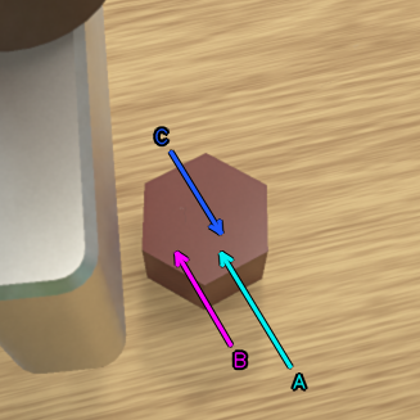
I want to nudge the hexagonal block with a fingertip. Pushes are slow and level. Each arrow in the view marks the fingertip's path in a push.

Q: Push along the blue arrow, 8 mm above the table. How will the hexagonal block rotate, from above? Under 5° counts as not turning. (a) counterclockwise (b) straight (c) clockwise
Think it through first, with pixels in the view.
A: The push goes from [171, 152] to [220, 232].
In the view, it goes mostly down.
The center of mass is at [205, 232]. Projected to the push's height, it's at [205, 239].
The push's line passes right of the center of mass.
Pushing down, right of the center of mass, turns it clockwise.
Answer: c
